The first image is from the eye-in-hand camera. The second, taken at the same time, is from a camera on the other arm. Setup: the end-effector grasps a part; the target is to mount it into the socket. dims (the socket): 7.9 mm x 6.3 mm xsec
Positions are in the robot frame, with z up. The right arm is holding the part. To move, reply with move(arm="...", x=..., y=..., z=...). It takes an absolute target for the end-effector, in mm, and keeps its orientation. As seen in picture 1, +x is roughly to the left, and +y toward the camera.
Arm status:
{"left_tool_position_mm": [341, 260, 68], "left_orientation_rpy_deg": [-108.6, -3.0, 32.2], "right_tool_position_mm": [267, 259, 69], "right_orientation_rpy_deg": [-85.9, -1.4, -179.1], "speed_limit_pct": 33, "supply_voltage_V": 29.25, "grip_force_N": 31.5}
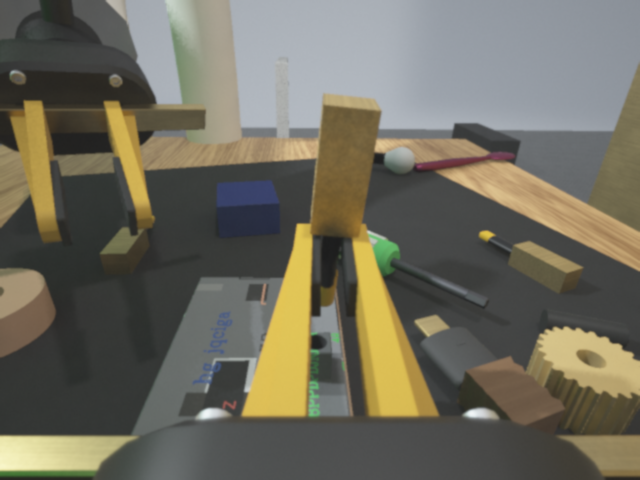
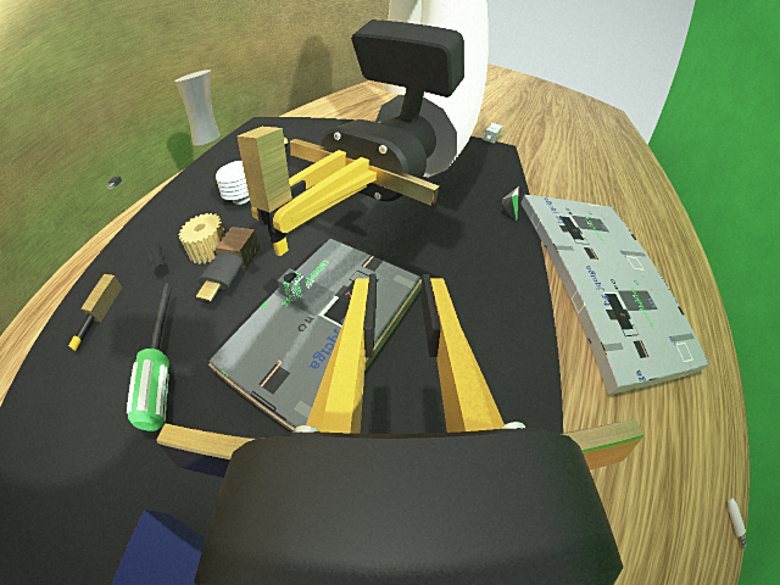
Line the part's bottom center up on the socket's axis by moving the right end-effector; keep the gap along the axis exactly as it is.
move(arm="right", x=269, y=259, z=69)
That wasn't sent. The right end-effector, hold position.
move(arm="right", x=267, y=259, z=69)
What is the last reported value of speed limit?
33%
